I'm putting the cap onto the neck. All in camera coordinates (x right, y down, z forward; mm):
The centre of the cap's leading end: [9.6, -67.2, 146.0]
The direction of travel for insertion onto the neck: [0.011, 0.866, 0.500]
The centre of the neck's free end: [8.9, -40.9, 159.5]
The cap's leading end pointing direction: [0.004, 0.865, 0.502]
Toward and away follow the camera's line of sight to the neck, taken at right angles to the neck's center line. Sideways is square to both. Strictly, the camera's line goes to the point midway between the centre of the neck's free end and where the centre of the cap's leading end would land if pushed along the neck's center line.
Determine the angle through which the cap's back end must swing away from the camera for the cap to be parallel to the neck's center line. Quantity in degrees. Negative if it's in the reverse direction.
0

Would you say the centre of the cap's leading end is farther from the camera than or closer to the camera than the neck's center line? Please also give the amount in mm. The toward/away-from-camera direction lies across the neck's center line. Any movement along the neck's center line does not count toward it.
Farther, 2 mm

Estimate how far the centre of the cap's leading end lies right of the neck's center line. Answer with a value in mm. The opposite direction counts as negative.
1

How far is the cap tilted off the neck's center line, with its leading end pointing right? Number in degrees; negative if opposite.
0
